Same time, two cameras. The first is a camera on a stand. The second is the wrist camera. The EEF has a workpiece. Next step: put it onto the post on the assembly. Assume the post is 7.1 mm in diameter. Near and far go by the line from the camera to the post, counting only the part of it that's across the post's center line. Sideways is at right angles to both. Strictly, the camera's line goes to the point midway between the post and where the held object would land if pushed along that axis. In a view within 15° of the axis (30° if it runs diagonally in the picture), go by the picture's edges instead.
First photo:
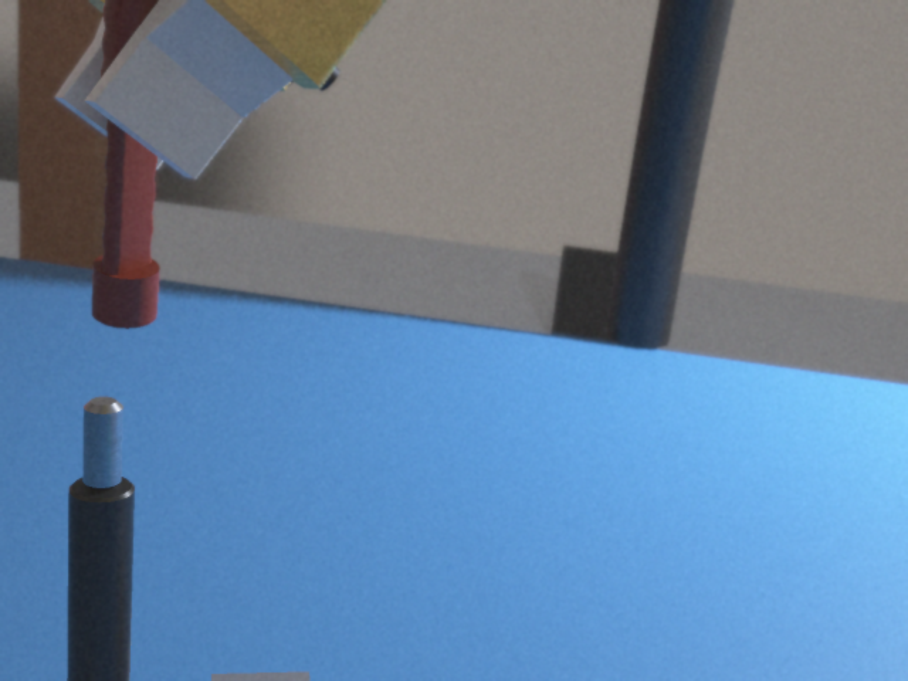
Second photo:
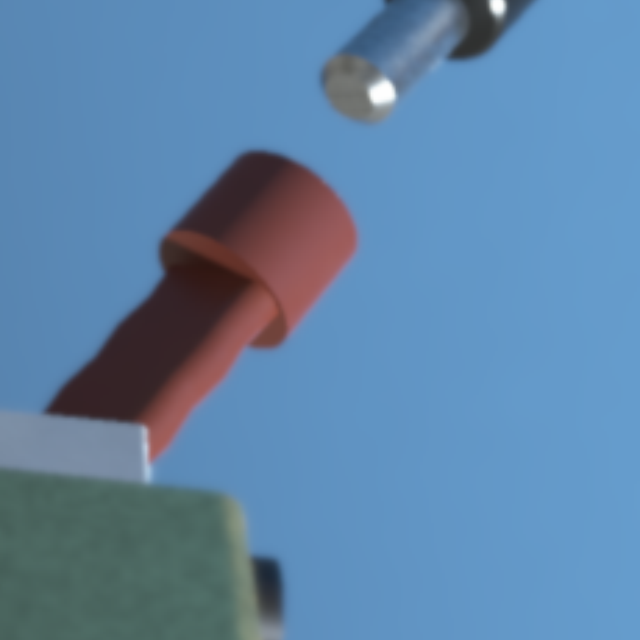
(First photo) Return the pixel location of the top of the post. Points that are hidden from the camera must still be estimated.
(103, 400)
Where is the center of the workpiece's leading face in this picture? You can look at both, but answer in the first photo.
(124, 315)
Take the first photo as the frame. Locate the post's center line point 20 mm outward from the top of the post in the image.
(105, 297)
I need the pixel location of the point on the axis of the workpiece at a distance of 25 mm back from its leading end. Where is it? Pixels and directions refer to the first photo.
(130, 187)
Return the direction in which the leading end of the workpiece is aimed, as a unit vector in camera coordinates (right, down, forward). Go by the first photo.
[-0.17, 0.88, 0.44]
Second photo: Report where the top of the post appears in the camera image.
(349, 96)
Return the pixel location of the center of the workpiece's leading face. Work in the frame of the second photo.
(293, 206)
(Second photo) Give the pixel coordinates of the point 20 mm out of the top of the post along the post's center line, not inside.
(224, 219)
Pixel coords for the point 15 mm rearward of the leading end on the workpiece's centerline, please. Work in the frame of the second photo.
(181, 335)
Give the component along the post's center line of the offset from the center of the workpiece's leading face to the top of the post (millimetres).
16.2
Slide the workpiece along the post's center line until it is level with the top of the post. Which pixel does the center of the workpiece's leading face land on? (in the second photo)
(391, 105)
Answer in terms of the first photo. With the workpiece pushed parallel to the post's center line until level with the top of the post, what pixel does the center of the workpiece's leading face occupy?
(122, 397)
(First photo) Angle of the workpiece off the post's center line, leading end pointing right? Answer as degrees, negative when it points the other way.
-1.2
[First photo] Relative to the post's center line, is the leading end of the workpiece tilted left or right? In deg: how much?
1.2° left
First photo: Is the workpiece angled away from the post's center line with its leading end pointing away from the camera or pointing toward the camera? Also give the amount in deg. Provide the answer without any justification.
10.0° away
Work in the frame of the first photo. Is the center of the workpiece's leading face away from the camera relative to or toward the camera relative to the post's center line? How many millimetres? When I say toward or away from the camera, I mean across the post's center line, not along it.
2.0 mm away
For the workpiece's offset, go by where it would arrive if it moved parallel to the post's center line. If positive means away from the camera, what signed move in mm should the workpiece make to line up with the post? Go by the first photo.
-2.0 mm
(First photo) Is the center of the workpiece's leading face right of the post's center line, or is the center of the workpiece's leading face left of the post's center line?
Right
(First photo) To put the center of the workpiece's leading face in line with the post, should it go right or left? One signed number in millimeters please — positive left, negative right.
3.4
